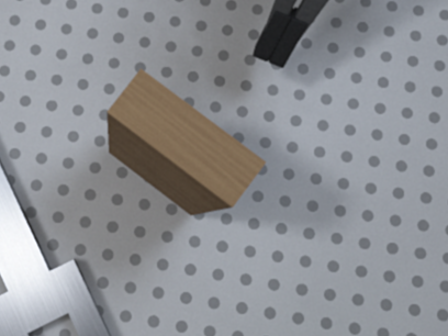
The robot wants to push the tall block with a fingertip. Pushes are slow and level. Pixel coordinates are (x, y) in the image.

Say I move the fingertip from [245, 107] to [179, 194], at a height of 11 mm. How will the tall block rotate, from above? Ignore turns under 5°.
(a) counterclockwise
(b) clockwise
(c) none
b
